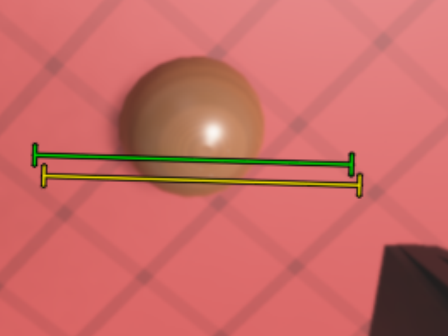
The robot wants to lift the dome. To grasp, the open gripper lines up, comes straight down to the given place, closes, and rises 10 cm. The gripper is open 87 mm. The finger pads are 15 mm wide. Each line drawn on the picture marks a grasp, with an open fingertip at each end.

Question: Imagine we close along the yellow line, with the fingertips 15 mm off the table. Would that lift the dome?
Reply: No
